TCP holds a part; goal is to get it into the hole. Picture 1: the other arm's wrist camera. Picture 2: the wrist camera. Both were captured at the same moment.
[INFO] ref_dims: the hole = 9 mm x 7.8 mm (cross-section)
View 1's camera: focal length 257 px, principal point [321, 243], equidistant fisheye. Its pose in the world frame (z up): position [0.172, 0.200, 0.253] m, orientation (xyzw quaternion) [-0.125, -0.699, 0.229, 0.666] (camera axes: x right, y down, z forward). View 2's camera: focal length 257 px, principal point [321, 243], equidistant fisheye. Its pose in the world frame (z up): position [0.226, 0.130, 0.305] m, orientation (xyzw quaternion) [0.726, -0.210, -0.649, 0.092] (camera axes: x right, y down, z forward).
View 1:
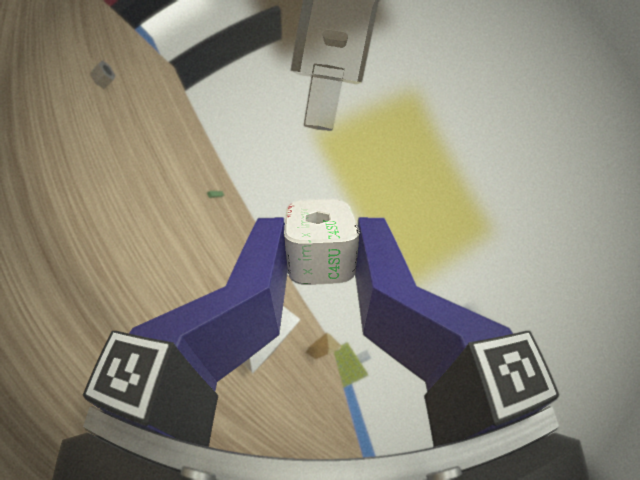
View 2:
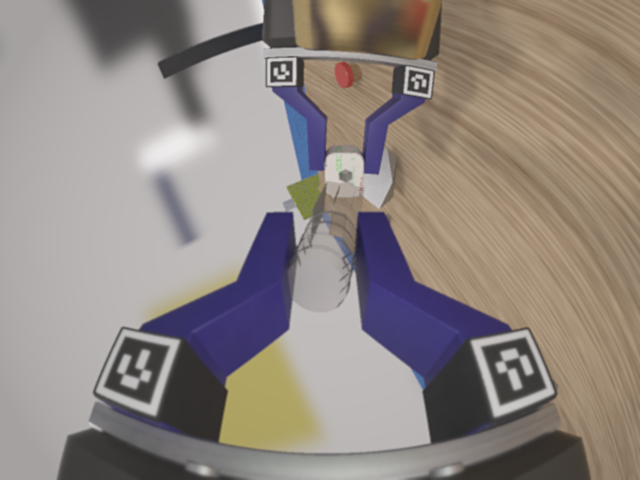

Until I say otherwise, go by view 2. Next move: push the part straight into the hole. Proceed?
Not yet. Tilt the part's back end 10° to the right and 2° away from the viewer, pivoting on its tip. Roll it 7° anticlockwise, as seen from its back end. Shift the part 0.0065 m away from the viewer. Then guide it straight in.
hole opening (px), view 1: [317, 216]
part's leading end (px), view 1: [318, 127]
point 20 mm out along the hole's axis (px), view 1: [316, 157]
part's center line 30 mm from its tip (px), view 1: [338, 18]
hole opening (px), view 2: [345, 176]
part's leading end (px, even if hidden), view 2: [347, 188]
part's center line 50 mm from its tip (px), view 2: [326, 253]
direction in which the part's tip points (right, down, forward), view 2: [0.22, -0.59, 0.78]
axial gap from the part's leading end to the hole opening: 0.0297 m
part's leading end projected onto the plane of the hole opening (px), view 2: [345, 166]
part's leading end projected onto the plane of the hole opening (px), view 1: [319, 226]
